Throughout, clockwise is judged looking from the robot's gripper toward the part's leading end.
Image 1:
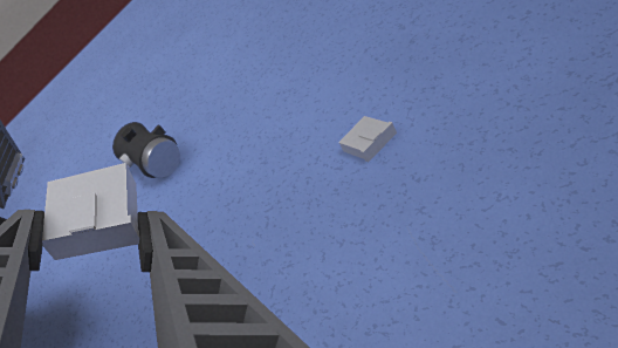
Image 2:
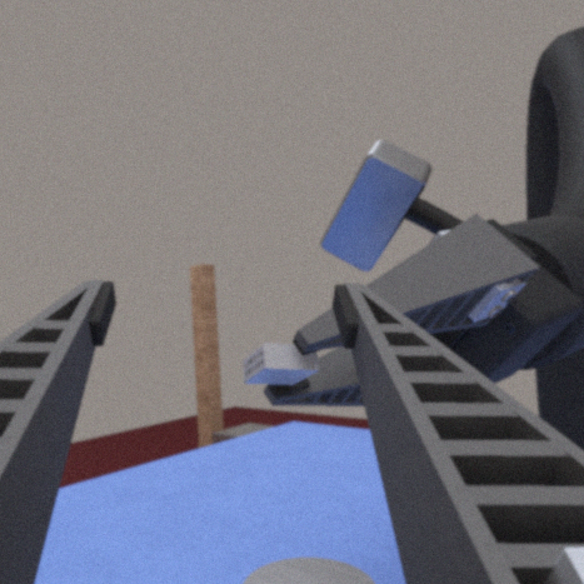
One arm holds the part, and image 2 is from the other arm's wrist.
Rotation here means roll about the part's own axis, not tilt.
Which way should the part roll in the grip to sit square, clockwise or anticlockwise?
clockwise
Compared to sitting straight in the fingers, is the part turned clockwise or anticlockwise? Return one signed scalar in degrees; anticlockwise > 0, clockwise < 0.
22
